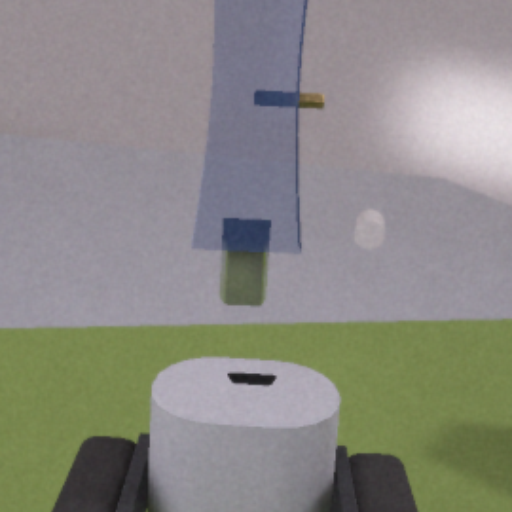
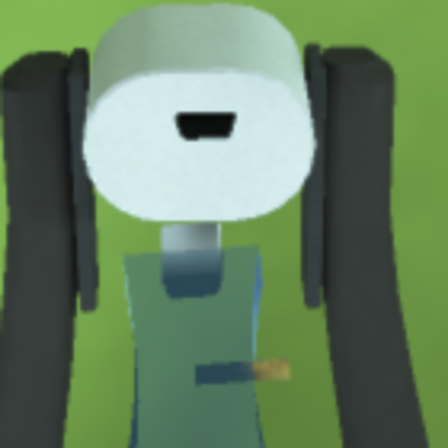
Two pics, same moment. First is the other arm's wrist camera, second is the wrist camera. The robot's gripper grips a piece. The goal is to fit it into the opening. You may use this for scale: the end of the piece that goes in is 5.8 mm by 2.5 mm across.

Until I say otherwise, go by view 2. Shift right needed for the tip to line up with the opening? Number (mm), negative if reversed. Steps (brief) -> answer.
Tip at (191, 233), opening at (205, 125)
Gap along the axis ≈ 12.8 mm
Pushed straight in, it lands at (189, 175)
Its miss has a component of 17.2 px left
Scale that way ≈ 9.59 px/mm
Offset = 17.2 / 9.59 = 1.8 mm
=> 1.8
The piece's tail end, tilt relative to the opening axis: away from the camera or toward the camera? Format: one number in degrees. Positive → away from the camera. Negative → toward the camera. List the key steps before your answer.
If it were straight, the piece would be seen about 29° from end-on
It's seen about 29° from end-on
Its tail end leans 29 - 29 = 0°
=> 0
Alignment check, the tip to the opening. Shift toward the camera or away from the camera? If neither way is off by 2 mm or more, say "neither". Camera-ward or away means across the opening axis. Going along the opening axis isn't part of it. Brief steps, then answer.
View 2: tip at (191, 233), opening at (205, 125)
View 1: tip at (242, 301), opening at (251, 379)
Let g be the gap along the axis, d the offset away from view 2's camera, and s the offset to the right in view 2
s ≈ -1.8 mm
In view 2 it looks 10.5 mm out along the axis: 0.43 g + 0.9 d + 0.01 s = 10.5
In view 1 it looks 8.9 mm out along the axis: 0.9 g - 0.44 d + 0.01 s = 8.9
Solving: g = 12.7 mm, d = 5.6 mm
=> Toward
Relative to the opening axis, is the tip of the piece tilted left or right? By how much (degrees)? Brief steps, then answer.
Tip at (191, 233)
30 mm back along its center line: (195, 408)
If it were straight, that would be at (195, 408)
The difference has a component of 0.0 px left
At about 12.06 px/mm, that's 0.0 / 12.06 = 0.0 mm
Its tail end leans asin(0.0 / 30) = 0° that way
=> 0°
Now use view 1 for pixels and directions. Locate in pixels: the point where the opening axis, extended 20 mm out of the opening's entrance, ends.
(260, 232)
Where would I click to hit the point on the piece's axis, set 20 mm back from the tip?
(252, 140)
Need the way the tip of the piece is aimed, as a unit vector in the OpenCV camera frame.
[-0.06, 0.98, 0.19]
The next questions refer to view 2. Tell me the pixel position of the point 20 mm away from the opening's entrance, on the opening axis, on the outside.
(209, 217)
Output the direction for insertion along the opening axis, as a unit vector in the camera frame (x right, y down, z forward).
[-0.01, -0.48, 0.88]
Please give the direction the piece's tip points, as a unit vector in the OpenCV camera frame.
[-0.01, -0.48, 0.88]
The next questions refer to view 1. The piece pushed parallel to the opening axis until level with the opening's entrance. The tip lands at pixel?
(237, 399)
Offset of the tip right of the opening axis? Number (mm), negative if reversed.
-1.7
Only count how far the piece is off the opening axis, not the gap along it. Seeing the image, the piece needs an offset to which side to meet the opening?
The right
